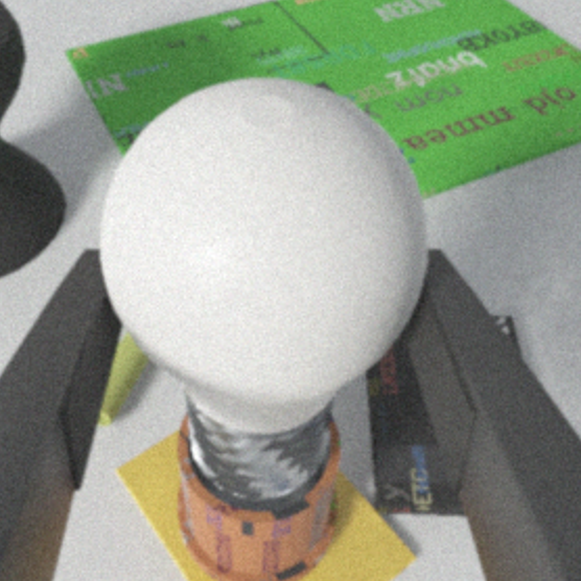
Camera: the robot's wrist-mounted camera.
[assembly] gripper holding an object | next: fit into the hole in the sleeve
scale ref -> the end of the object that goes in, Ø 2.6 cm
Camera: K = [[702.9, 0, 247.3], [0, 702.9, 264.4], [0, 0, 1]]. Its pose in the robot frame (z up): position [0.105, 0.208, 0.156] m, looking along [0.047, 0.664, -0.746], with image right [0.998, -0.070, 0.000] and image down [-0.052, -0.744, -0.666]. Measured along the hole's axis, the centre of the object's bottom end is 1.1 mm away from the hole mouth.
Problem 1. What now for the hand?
It's lined up and straight, so guide it straight in.
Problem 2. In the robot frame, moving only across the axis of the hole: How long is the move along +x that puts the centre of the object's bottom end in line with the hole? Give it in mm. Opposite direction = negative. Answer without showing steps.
0.0
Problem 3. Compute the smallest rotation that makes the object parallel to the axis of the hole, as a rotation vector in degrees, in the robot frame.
[0, 0, 0]
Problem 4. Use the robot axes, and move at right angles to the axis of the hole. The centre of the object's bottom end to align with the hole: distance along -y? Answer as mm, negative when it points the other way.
0.3
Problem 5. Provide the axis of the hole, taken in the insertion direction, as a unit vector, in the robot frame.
[0.00, 0.00, -1.00]
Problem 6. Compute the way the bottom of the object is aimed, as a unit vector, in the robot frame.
[0.00, 0.00, -1.00]
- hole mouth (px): [258, 441]
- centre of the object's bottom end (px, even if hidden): [258, 437]
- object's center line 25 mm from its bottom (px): [260, 363]
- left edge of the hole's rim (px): [187, 439]
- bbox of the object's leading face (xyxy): [196, 384, 320, 497]
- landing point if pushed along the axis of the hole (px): [258, 440]
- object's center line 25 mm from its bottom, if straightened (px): [260, 363]
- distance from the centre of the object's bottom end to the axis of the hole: 0.3 mm
